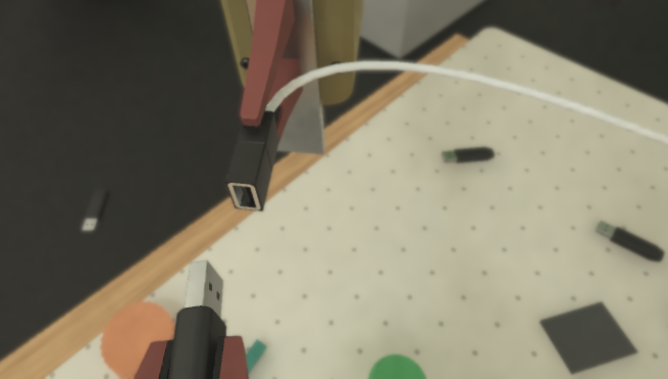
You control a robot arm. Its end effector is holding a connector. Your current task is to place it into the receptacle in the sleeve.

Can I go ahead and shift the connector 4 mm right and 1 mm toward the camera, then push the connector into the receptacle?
No. Tilt the connector's rear end 9° left and 9° away from the camera, pivoting on its tip. Turn it 10° clockwise, as seen from its rear end. Then make that move, and slide it straight in.
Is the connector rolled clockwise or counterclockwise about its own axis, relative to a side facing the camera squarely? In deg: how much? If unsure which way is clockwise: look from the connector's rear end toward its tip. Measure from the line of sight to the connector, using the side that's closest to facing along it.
counterclockwise, 25°
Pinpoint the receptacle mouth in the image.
[244, 196]
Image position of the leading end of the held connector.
[207, 271]
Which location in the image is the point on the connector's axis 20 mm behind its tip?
[198, 360]
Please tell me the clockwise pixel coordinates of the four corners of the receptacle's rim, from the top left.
[232, 185], [250, 186], [256, 207], [239, 206]
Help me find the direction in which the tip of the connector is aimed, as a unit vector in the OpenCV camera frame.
[-0.03, -0.71, 0.70]
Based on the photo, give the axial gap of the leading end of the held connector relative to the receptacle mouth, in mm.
21 mm
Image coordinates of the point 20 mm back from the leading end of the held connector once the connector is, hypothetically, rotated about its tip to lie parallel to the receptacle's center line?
[181, 362]
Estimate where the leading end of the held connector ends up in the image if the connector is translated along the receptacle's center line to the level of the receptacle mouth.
[228, 195]
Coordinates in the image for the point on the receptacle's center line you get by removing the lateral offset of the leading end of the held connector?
[224, 273]
